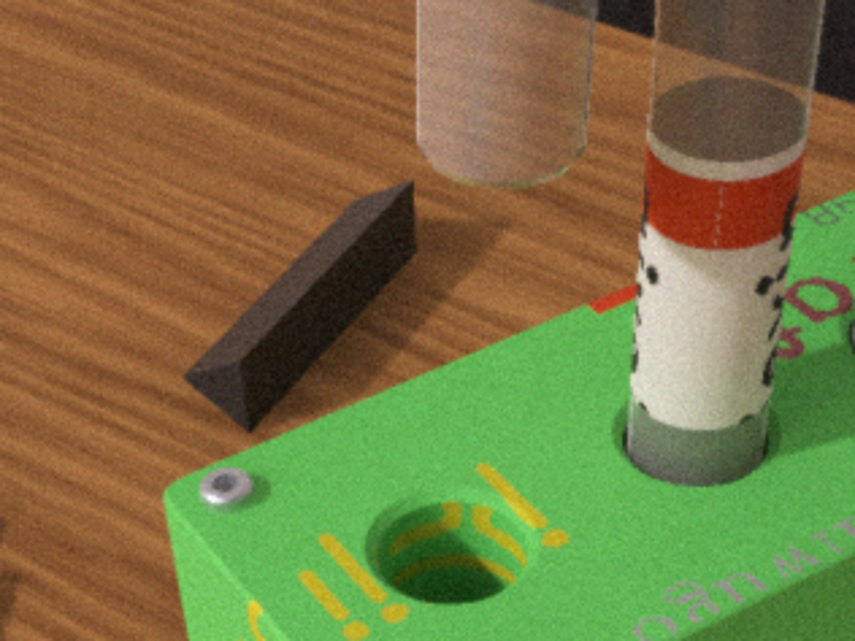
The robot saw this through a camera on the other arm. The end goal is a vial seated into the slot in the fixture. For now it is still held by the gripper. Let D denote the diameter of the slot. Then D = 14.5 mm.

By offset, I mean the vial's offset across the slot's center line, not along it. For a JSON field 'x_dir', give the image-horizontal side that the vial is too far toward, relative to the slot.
right
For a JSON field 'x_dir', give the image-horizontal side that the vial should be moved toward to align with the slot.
left
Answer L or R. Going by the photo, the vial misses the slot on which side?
R
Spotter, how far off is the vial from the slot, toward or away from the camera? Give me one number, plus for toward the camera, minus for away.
-3 mm
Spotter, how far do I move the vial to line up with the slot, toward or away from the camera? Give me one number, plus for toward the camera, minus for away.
+3 mm
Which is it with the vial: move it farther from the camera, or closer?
Move it closer to the camera, 3 mm.
